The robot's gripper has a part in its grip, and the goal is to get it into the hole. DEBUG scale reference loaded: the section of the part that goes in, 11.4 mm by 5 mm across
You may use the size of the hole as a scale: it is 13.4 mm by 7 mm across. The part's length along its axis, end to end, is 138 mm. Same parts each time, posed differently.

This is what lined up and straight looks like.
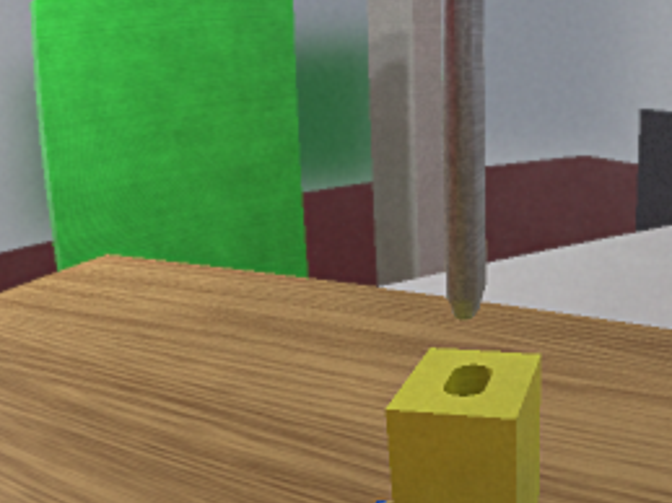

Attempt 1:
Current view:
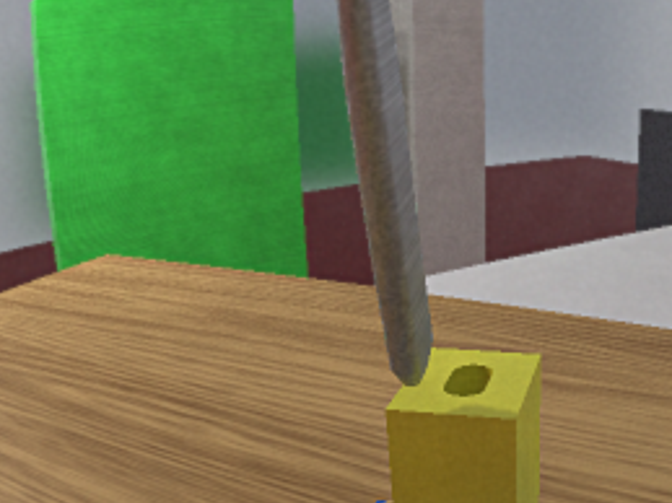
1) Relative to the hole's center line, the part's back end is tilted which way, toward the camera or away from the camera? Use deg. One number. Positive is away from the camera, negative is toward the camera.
-14

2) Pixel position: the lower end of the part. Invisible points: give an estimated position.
[415, 373]

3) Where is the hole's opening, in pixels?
[468, 379]

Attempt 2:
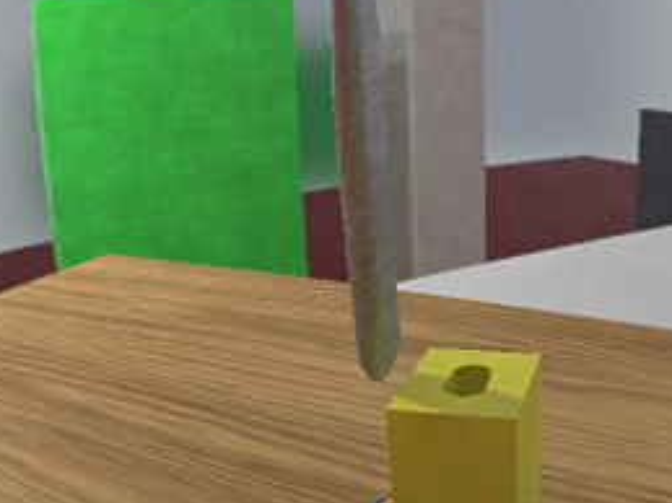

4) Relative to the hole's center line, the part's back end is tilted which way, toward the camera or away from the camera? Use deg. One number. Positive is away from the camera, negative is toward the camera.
-9

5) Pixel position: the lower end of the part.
[382, 370]

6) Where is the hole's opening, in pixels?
[468, 379]

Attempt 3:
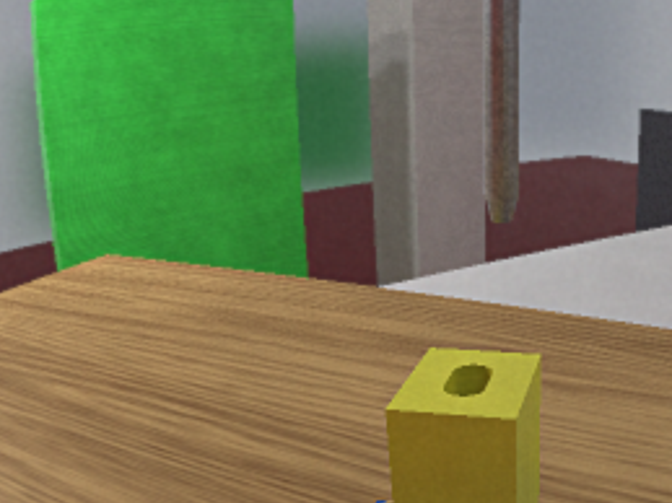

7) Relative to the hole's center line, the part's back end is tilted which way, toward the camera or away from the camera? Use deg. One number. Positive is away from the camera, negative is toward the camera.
4

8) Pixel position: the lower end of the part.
[500, 219]

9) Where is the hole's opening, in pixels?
[468, 379]

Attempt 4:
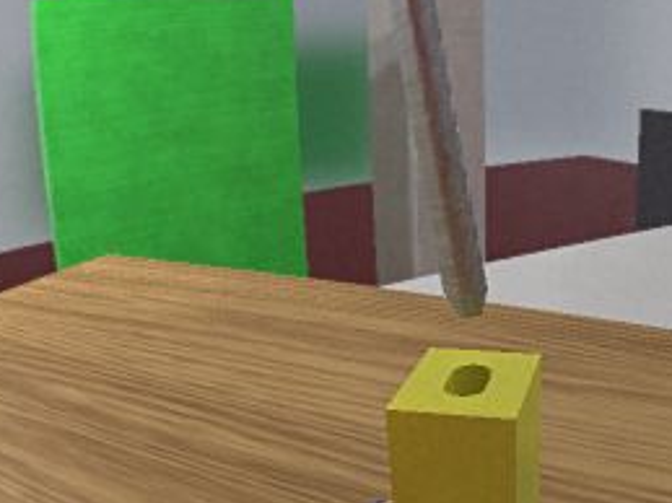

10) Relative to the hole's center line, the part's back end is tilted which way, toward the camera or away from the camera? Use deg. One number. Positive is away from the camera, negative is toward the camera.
8

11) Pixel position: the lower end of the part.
[469, 314]

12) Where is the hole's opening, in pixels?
[468, 379]

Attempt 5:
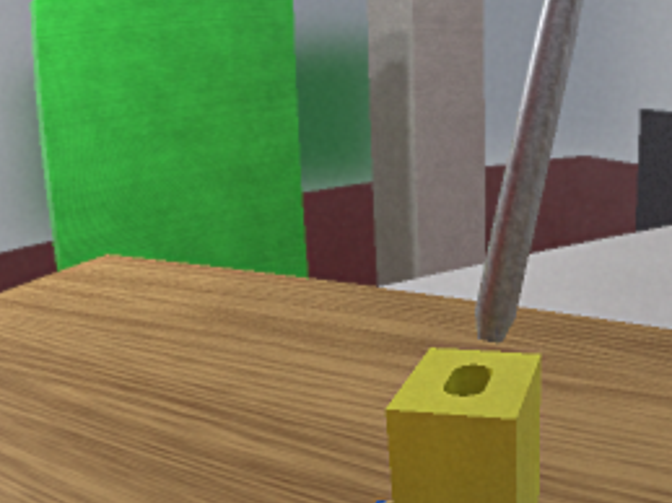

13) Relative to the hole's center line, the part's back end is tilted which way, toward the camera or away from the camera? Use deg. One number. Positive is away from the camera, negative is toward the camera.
17

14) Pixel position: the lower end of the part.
[490, 340]

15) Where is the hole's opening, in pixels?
[468, 379]

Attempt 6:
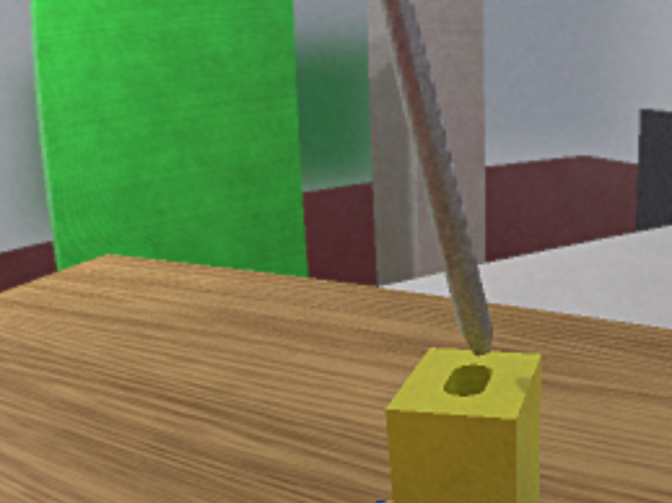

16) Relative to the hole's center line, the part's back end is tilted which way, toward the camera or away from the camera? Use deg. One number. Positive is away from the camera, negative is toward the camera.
0

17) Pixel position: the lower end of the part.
[480, 348]

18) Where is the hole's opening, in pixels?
[468, 379]

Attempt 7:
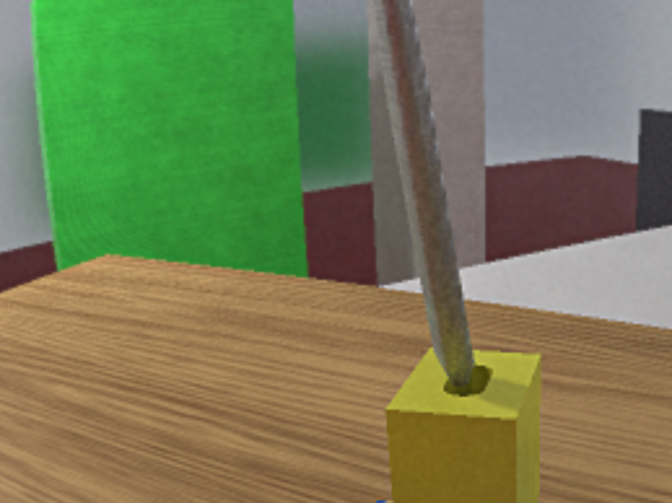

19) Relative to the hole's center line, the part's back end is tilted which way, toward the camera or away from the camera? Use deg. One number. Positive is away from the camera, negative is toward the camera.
-6

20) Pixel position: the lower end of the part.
[457, 376]

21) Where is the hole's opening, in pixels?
[468, 379]
